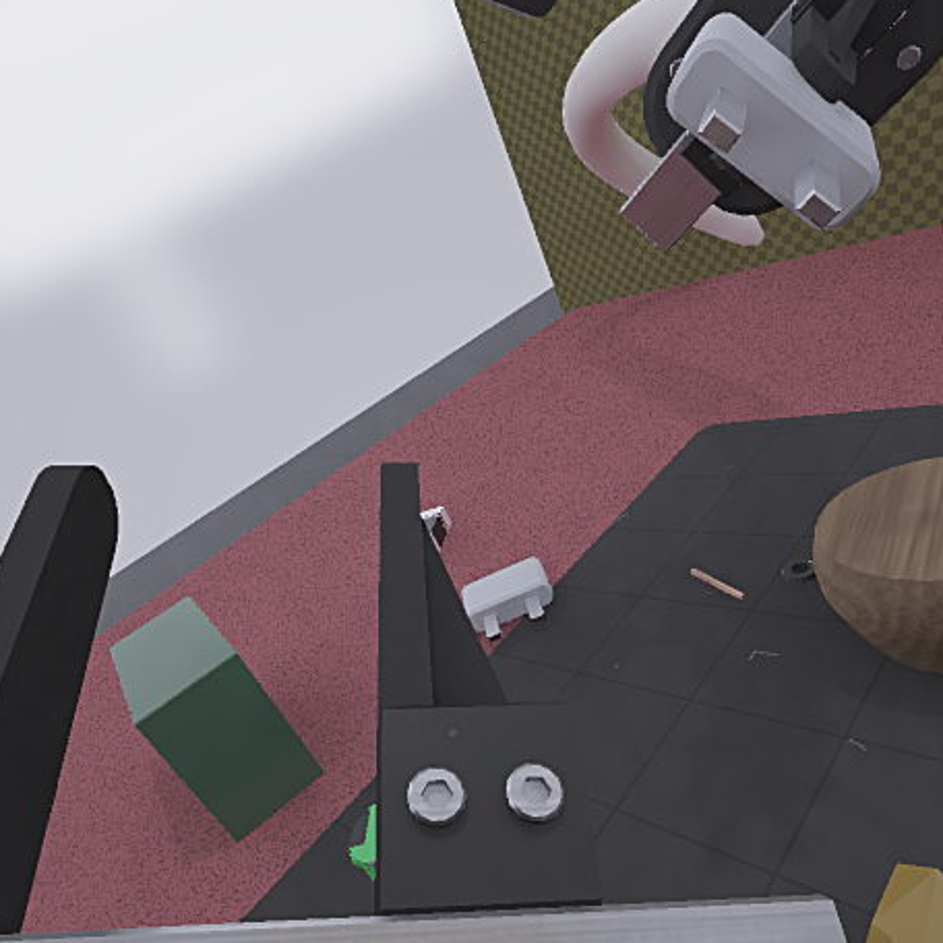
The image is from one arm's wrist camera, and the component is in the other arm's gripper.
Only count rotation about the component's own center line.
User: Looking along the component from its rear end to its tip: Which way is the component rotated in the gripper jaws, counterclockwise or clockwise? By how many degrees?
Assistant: 5° clockwise

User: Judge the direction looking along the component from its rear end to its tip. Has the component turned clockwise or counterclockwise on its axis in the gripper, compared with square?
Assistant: Clockwise
